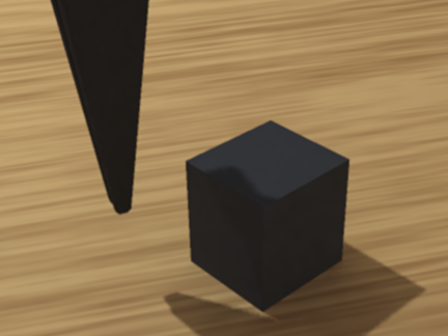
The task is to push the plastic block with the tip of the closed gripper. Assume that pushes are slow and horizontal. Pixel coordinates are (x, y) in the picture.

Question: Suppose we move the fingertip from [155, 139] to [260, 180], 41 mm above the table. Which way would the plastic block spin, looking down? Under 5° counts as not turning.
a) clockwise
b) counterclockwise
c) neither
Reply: c

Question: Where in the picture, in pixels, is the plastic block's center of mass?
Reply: [266, 212]

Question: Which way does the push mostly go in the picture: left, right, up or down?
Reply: right
